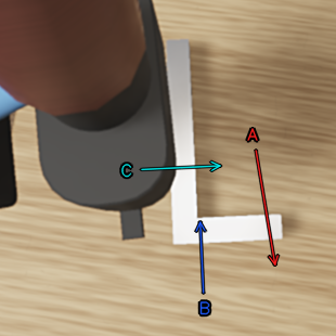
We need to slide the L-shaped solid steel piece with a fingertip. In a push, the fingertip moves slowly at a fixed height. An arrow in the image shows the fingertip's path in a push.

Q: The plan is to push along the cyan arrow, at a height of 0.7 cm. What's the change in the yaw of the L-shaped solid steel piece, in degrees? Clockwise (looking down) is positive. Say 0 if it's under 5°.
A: 0
